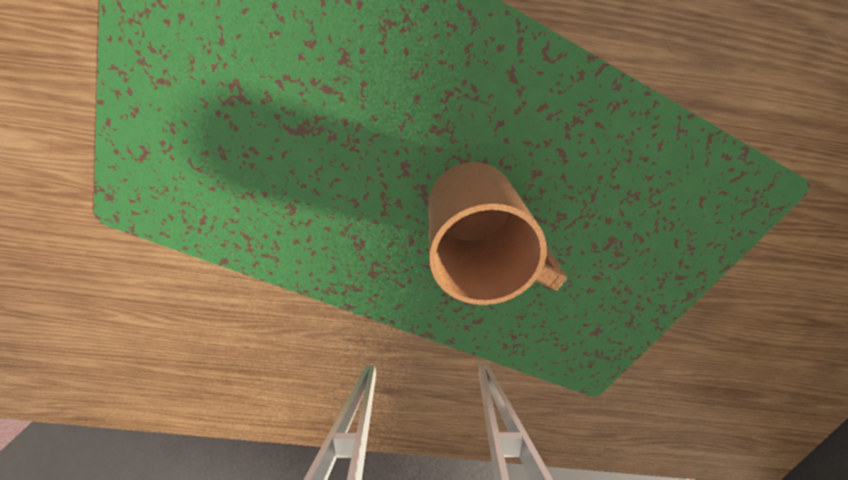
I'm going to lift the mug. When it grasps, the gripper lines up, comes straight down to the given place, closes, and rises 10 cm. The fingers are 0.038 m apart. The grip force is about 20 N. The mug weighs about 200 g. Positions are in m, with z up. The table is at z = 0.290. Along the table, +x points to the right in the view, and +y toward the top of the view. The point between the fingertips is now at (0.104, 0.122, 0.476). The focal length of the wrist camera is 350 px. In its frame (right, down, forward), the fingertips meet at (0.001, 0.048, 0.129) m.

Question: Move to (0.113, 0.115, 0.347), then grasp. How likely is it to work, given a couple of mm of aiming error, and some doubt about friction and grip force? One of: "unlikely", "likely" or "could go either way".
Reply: likely

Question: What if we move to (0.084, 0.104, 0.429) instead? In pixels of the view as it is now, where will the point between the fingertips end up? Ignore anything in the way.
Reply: (386, 322)

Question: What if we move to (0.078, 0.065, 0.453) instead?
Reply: (374, 414)

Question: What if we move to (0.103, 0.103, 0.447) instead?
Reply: (424, 349)

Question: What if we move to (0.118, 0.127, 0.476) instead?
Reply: (464, 360)
